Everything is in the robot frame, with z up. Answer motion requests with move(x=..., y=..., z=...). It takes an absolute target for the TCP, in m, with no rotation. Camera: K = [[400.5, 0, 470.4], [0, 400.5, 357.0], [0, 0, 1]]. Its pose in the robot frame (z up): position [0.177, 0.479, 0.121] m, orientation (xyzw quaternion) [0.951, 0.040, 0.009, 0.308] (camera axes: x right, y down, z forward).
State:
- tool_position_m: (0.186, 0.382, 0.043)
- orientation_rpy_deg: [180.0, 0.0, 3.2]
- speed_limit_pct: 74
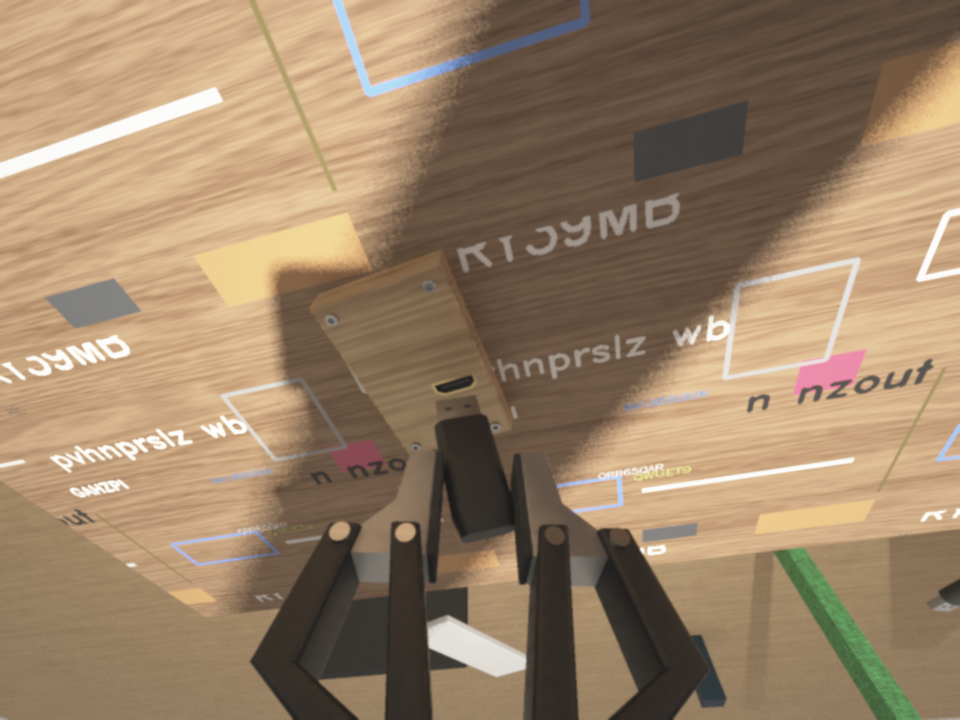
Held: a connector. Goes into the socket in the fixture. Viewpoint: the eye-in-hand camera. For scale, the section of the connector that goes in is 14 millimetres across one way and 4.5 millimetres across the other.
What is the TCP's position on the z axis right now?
0.043
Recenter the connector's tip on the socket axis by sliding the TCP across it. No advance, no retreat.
move(x=0.186, y=0.383, z=0.043)
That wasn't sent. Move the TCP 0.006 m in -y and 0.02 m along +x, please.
move(x=0.206, y=0.376, z=0.043)
